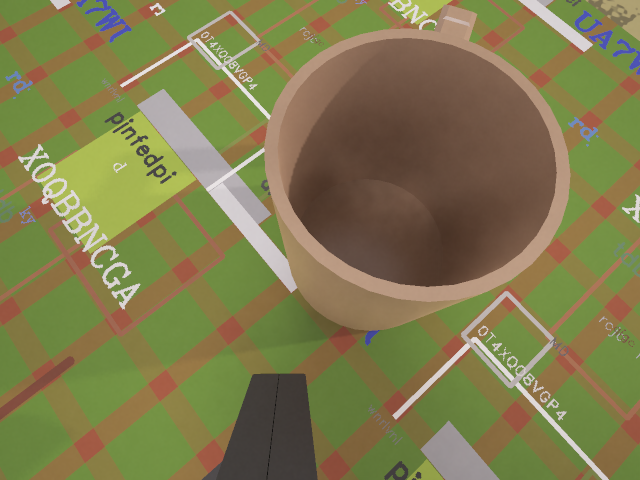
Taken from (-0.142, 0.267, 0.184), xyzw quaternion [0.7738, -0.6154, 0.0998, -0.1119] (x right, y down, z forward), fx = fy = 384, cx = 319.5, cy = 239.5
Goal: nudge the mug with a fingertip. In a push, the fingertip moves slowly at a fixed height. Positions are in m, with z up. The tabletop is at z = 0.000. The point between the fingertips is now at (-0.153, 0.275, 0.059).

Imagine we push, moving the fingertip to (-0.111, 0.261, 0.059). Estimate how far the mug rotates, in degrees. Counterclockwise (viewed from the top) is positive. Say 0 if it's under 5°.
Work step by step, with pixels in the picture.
The push goes from (280, 387) to (351, 267).
In the picture, it goes mostly up.
The center of mass is at (386, 207). Projected to the push's height, it's at (395, 188).
The push's line passes through the center of mass.
Pushing up, through the center of mass, slides it with almost no turn.
Answer: 0

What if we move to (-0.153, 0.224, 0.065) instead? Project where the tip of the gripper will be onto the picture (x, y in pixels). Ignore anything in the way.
(452, 432)

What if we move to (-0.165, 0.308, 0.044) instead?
(178, 401)

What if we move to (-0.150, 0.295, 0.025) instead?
(238, 363)

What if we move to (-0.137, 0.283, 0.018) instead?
(277, 336)

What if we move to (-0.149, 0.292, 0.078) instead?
(212, 361)

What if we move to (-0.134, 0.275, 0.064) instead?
(294, 324)
